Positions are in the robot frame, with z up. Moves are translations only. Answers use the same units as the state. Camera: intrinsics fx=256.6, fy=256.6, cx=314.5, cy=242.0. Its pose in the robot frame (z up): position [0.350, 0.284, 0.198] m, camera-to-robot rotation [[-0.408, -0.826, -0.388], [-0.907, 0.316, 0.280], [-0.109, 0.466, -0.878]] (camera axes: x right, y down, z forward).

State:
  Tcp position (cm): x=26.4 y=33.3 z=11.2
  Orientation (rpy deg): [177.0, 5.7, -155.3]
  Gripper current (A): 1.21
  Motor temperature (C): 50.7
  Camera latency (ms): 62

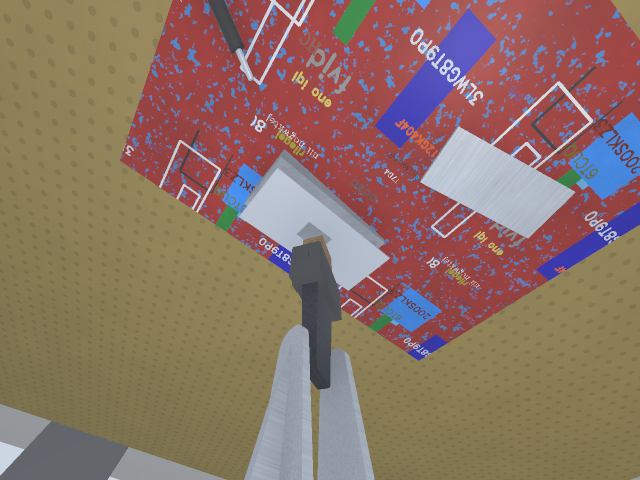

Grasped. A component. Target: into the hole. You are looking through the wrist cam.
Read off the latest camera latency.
62 ms

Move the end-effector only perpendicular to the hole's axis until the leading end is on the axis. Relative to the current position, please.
x=0.2 y=0.2 z=0.0
